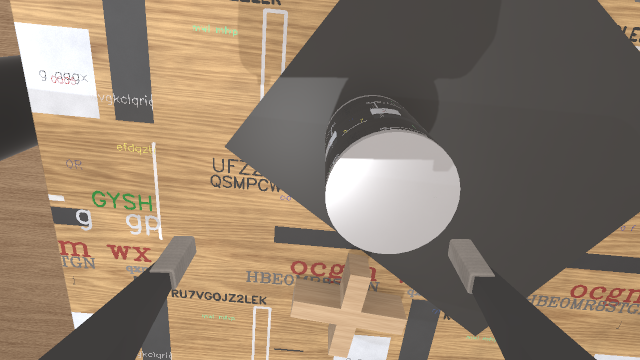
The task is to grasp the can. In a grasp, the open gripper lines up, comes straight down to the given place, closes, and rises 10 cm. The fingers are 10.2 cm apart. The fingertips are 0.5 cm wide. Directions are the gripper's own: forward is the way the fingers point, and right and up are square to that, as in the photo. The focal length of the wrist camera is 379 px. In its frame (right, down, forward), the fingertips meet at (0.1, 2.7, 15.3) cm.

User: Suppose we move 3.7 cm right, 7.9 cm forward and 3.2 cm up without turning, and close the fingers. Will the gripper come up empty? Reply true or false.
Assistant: true

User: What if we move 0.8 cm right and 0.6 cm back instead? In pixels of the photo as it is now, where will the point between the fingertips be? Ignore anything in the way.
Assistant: (342, 254)

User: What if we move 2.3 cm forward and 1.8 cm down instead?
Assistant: (321, 252)
